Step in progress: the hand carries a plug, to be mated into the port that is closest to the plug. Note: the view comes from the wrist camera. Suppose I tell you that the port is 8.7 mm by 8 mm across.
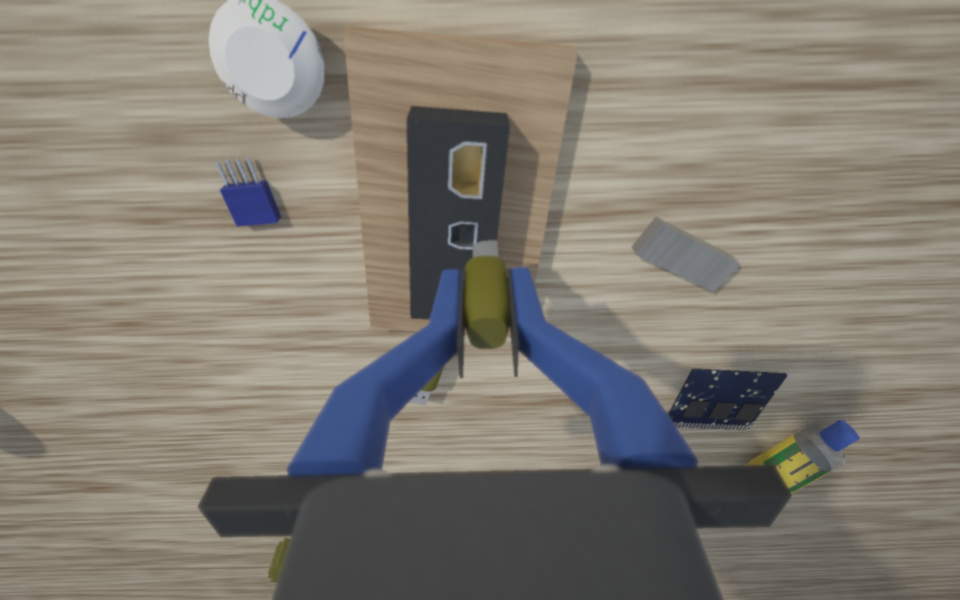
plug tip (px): (485, 251)
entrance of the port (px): (462, 235)
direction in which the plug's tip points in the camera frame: [0.00, -0.60, 0.80]
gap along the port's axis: 9 mm
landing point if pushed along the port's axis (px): (484, 236)

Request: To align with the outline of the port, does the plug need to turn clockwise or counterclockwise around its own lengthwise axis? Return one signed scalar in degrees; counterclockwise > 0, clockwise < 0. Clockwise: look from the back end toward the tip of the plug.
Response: -6

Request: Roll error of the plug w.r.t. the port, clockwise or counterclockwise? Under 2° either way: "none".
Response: counterclockwise

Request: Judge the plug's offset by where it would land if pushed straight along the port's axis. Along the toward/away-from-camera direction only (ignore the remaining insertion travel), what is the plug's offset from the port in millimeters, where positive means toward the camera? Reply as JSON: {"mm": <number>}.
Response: {"mm": -1}

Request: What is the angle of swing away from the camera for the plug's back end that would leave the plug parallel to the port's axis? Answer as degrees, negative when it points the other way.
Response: 0

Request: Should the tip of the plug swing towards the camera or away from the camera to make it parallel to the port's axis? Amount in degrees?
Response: 0°
